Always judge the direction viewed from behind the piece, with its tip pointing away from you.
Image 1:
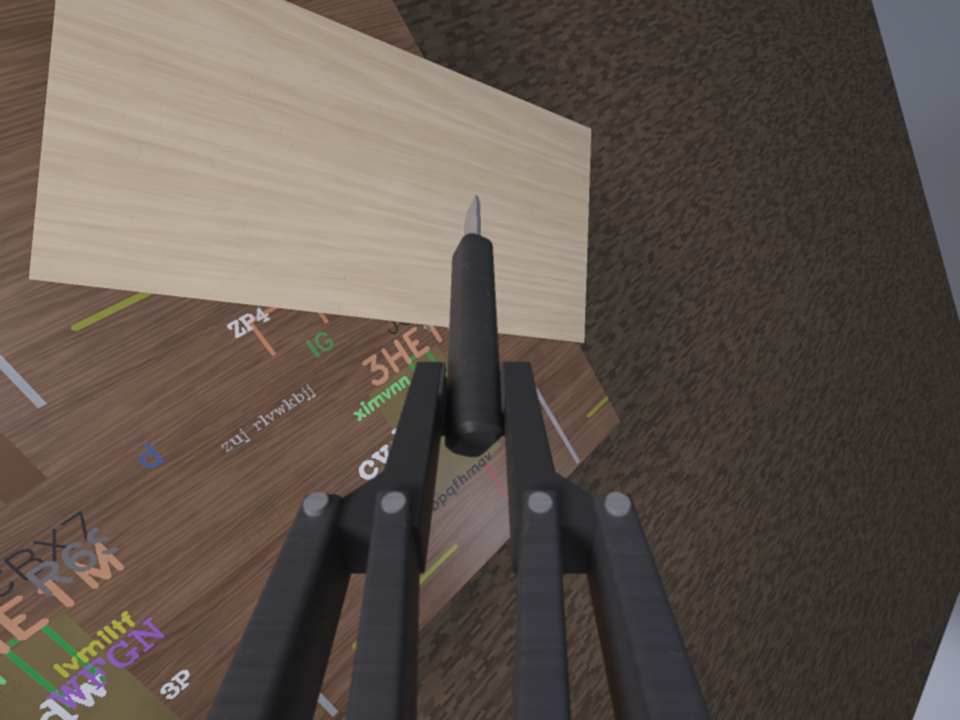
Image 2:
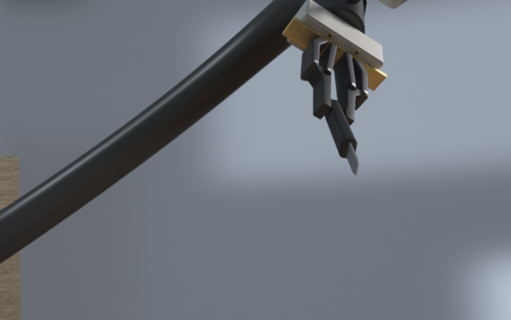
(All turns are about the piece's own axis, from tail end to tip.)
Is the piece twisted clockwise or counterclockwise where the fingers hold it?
clockwise
